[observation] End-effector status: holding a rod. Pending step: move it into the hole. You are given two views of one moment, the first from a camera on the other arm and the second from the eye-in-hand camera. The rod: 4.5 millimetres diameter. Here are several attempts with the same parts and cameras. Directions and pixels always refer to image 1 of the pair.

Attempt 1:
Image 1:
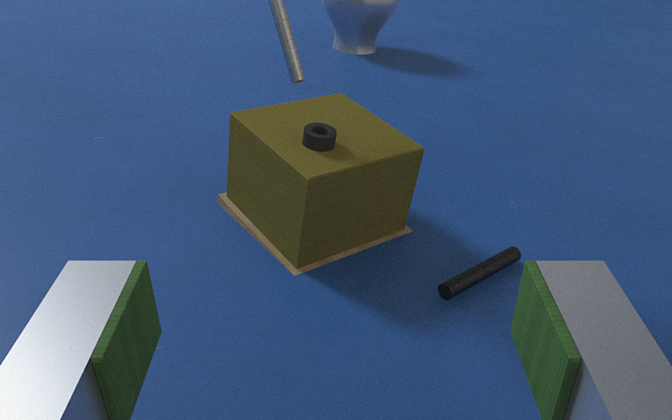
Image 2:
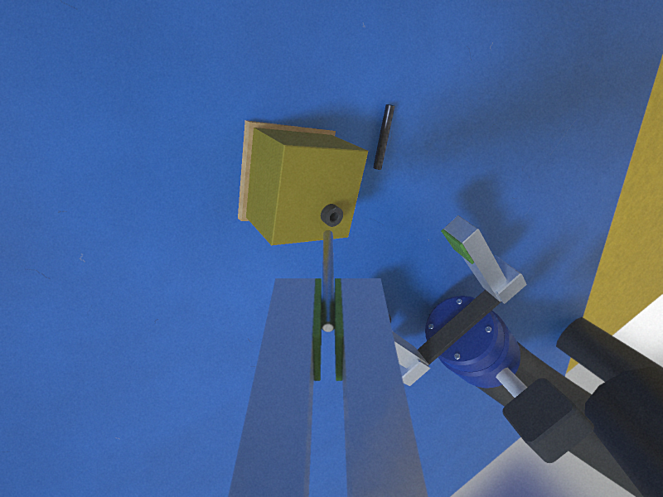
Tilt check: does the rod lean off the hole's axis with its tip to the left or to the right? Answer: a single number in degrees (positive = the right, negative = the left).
23
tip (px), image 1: (298, 82)
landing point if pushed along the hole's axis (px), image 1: (294, 116)
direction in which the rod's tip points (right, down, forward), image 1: [0.26, 0.94, 0.20]
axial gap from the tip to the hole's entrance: 12.1 mm

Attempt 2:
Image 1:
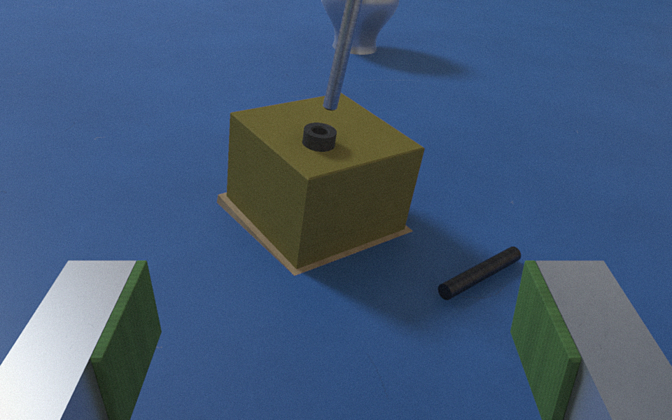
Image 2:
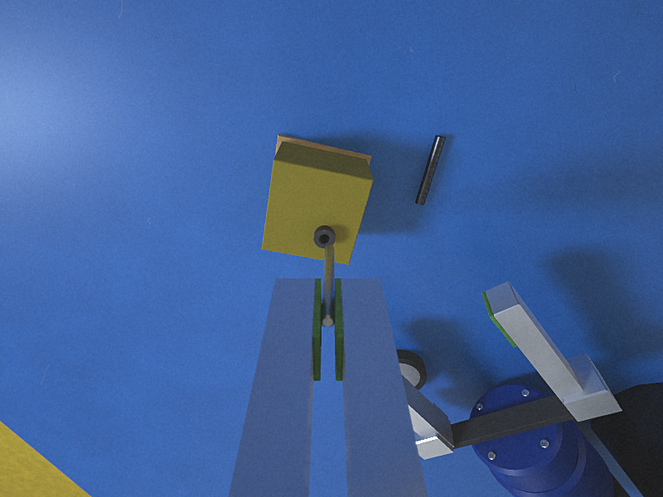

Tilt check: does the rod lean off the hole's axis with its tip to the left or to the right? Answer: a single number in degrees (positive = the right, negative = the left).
-4
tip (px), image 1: (329, 108)
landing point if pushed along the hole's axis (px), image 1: (325, 133)
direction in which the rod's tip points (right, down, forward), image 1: [-0.22, 0.87, 0.45]
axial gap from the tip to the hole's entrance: 8.7 mm
